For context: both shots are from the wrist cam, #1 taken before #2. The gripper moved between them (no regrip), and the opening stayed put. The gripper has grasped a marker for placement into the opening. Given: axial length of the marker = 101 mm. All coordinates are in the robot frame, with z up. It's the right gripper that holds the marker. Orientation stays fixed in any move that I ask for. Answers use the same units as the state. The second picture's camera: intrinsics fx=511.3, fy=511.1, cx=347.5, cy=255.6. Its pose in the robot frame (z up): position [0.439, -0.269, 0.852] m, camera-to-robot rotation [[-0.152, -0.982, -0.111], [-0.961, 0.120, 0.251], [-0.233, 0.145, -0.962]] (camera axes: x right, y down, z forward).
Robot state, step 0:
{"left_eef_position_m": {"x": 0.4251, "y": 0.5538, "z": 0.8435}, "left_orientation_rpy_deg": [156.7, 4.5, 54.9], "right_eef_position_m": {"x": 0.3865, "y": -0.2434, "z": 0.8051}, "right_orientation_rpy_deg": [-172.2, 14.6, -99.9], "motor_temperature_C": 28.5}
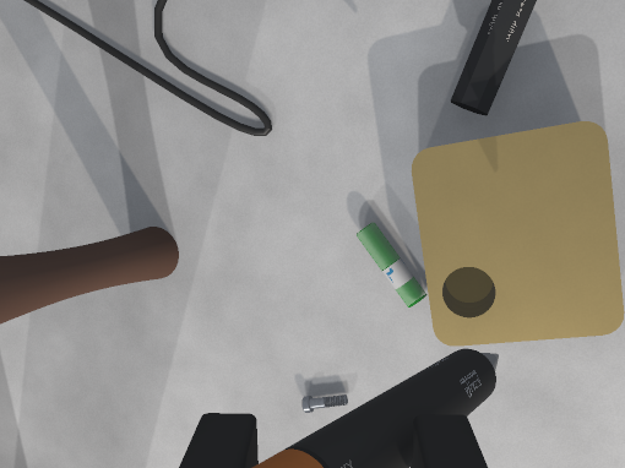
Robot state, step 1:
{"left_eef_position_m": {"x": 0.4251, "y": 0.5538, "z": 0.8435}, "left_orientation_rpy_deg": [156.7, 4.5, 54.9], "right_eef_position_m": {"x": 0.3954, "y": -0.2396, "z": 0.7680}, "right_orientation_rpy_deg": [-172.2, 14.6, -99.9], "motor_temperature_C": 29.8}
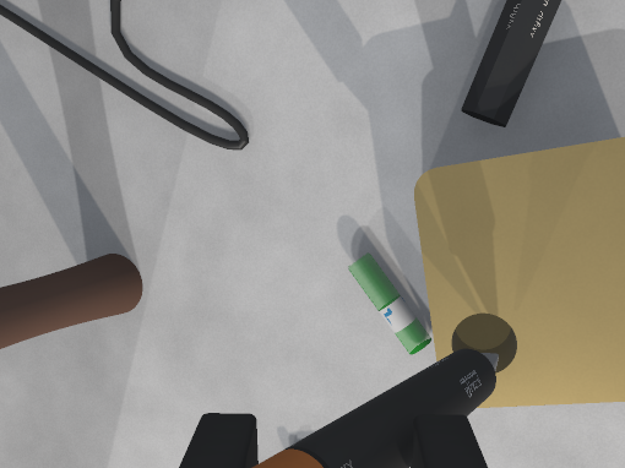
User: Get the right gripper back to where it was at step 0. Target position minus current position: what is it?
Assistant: {"x": -0.0089, "y": -0.0038, "z": 0.0371}
